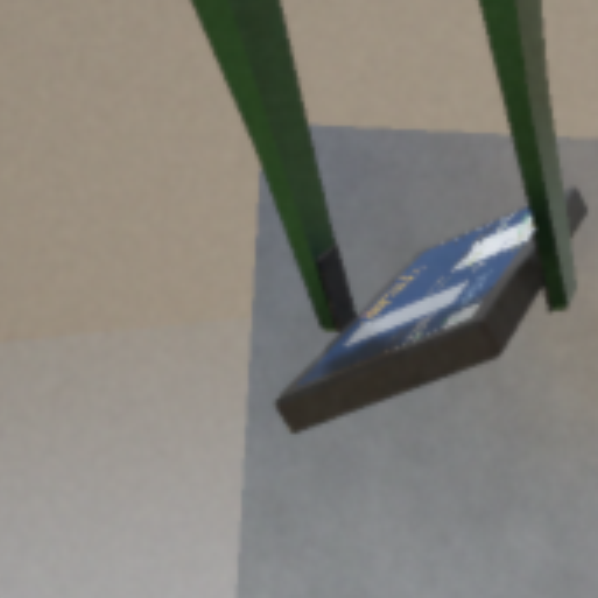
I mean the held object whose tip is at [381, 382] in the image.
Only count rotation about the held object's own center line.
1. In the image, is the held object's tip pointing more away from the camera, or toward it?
toward

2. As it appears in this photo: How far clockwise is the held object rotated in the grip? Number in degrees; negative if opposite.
-16

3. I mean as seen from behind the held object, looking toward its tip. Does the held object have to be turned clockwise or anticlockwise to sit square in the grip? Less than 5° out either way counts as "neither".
anticlockwise

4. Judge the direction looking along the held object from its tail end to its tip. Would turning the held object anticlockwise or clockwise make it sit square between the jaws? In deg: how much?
anticlockwise, 16°

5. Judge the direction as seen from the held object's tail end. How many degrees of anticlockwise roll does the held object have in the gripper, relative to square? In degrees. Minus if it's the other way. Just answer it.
-16
